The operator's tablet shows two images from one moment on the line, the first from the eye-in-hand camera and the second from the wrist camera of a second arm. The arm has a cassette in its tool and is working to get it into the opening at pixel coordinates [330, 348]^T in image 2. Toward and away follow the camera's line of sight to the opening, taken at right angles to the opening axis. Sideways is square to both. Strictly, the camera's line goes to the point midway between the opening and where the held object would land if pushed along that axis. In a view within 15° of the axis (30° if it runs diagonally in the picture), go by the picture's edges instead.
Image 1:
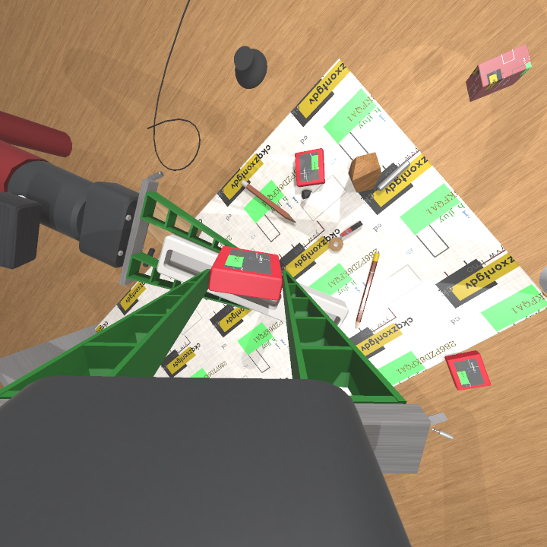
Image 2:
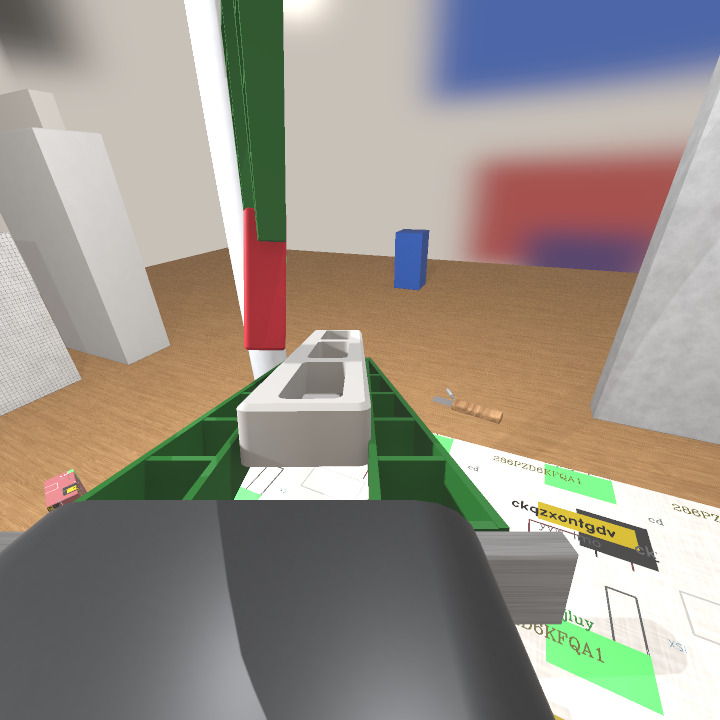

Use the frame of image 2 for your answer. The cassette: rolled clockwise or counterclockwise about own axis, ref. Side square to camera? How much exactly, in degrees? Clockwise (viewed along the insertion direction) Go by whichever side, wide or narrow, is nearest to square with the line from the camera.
Clockwise, 3°
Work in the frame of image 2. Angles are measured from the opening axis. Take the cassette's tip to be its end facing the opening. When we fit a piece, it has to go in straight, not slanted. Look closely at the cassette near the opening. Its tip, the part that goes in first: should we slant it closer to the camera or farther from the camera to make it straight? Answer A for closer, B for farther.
B
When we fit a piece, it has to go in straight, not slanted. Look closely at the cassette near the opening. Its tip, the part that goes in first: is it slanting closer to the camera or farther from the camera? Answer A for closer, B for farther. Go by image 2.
A
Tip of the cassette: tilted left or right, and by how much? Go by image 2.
Left by 3°
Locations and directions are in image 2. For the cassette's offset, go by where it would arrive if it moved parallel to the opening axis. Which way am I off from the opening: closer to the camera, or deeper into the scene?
Closer to the camera.
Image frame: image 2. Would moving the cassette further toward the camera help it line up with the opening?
No
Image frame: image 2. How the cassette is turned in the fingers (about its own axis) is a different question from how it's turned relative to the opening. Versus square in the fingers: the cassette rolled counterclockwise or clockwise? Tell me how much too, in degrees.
Clockwise, 9°
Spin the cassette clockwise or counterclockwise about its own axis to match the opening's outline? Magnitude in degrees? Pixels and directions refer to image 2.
Clockwise, 12°
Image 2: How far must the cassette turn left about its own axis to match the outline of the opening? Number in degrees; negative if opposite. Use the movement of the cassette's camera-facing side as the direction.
12
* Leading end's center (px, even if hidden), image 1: [249, 259]
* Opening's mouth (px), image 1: [253, 292]
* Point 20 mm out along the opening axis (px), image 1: [250, 301]
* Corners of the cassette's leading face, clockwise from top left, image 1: [223, 246], [277, 255], [274, 271], [221, 262]
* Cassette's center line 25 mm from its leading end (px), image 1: [248, 269]
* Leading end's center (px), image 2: [267, 347]
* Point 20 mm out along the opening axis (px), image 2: [330, 308]
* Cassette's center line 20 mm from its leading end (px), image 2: [267, 304]
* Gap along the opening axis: 2.9 mm
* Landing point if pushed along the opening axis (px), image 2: [268, 353]
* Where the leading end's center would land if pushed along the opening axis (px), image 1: [250, 258]
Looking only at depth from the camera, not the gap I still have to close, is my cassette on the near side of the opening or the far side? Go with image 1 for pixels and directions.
It's on the near side.
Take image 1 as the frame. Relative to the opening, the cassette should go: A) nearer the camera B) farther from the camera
B
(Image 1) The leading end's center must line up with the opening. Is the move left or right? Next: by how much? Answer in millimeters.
Right, 14.9 mm
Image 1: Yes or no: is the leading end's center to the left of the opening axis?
Yes
